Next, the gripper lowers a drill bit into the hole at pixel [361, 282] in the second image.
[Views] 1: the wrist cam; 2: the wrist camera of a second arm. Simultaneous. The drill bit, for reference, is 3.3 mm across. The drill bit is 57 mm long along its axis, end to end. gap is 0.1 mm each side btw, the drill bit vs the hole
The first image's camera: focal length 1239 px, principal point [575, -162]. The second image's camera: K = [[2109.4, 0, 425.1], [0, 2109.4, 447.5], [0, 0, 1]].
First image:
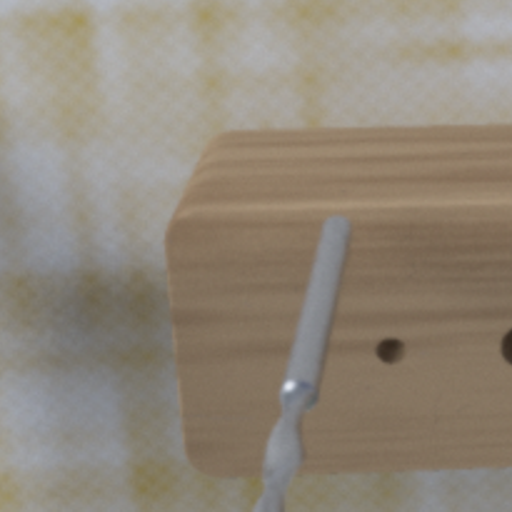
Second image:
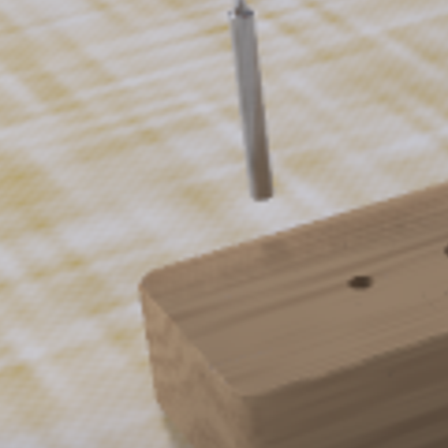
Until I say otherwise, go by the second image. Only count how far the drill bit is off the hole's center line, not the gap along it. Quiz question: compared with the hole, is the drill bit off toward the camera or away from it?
Away from it
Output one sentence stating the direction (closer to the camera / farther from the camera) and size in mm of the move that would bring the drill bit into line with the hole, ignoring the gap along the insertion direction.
Move it 16.1 mm closer to the camera.
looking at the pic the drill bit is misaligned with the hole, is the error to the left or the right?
to the left
